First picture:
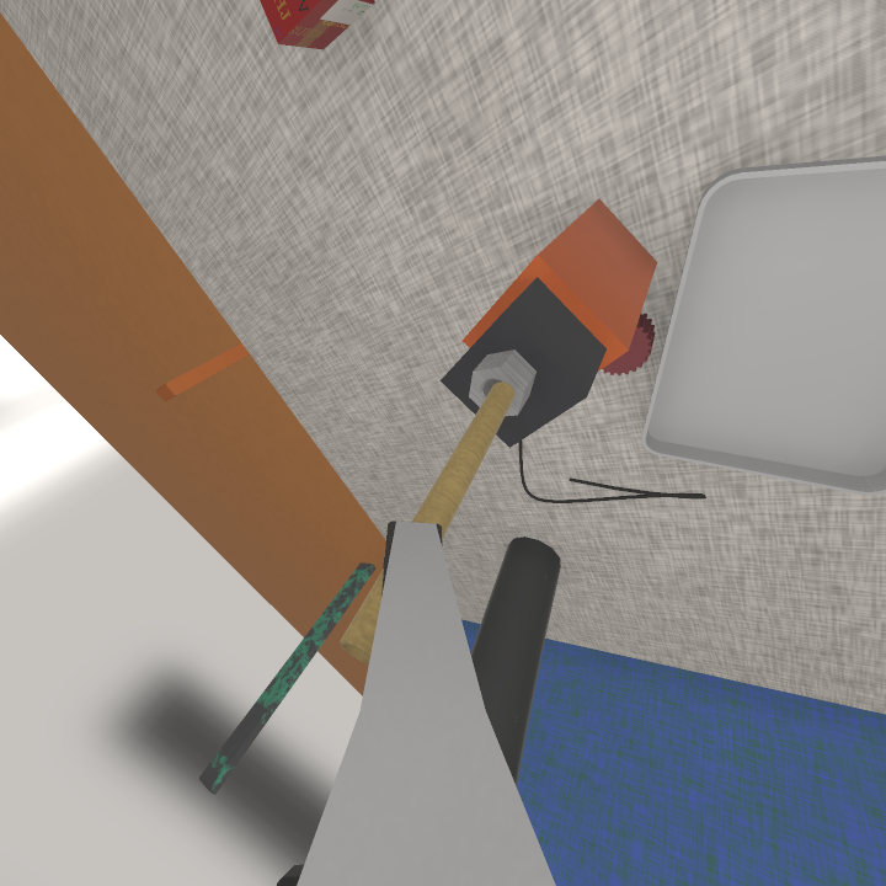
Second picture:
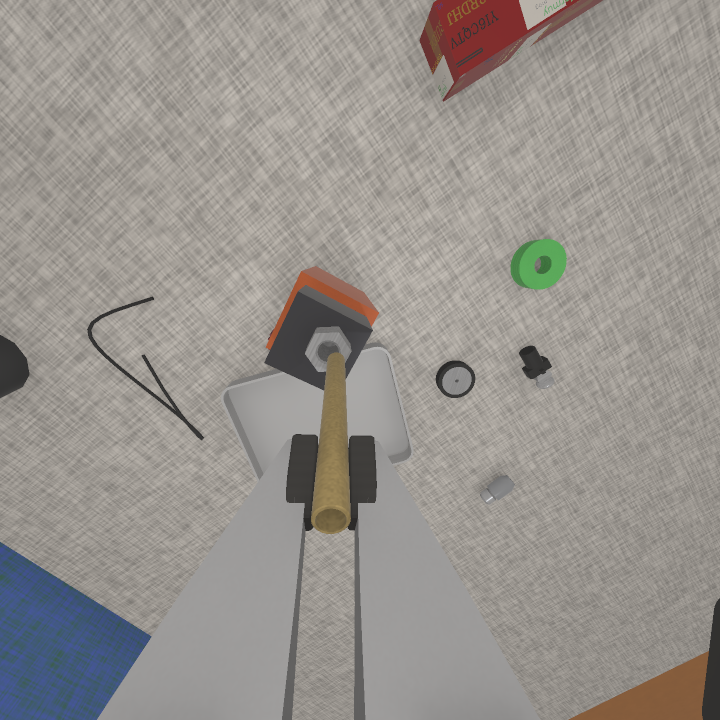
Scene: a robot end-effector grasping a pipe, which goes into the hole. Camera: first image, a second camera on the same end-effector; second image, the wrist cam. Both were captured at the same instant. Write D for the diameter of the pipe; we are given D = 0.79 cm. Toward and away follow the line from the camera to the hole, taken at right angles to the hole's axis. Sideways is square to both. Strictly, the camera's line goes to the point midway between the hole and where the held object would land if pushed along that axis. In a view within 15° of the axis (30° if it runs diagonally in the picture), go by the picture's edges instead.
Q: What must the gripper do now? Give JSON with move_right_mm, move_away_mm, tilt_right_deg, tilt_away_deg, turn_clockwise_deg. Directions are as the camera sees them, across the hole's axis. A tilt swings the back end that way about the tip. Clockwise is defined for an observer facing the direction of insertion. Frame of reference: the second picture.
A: {"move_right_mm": -3.8, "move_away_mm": -2.7, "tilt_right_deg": 0, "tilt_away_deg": -4, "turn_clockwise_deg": 0}
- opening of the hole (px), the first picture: (495, 393)
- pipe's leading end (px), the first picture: (503, 392)
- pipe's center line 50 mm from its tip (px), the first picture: (440, 506)
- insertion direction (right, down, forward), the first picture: [0.46, -0.59, 0.66]
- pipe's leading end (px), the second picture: (336, 360)
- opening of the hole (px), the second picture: (328, 352)
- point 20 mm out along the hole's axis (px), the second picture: (326, 367)
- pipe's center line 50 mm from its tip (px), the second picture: (334, 422)
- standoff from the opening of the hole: 2.8 mm
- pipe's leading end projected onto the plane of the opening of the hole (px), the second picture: (336, 358)
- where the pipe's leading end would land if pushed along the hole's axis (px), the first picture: (506, 388)
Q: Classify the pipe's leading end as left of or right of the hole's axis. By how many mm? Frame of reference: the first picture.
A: right, 1.9 mm
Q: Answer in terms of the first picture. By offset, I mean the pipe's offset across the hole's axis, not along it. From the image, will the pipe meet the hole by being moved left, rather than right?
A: Yes
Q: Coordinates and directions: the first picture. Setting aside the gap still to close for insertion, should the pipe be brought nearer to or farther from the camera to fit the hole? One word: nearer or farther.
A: farther
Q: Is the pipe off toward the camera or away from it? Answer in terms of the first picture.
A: toward
